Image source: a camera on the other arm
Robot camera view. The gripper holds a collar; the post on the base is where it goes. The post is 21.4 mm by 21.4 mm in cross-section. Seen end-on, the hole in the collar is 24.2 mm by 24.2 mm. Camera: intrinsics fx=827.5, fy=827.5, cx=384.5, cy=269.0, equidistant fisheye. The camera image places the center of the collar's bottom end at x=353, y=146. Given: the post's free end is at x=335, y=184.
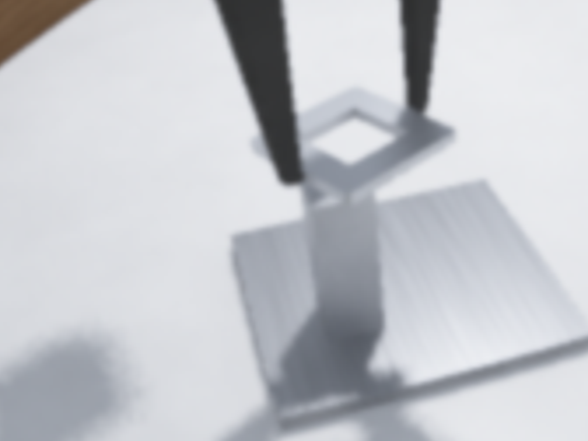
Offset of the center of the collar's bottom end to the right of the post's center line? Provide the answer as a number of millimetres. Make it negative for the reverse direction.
6.9
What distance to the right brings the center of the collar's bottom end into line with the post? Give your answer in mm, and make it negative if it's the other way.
-6.9
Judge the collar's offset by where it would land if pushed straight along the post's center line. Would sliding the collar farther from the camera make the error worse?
No
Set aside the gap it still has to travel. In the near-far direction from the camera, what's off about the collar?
It's too near the camera.
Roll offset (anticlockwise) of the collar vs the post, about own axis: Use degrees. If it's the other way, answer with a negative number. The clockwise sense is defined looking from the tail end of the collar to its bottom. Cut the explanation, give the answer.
28
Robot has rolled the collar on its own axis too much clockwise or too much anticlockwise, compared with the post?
anticlockwise
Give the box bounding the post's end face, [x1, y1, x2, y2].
[297, 161, 375, 208]
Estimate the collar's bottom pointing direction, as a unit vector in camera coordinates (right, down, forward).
[0.05, 0.76, 0.64]
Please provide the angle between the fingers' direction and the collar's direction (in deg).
0°
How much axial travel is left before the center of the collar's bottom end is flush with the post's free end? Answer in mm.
18.8 mm
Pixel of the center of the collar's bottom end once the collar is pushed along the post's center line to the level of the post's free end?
x=357, y=195
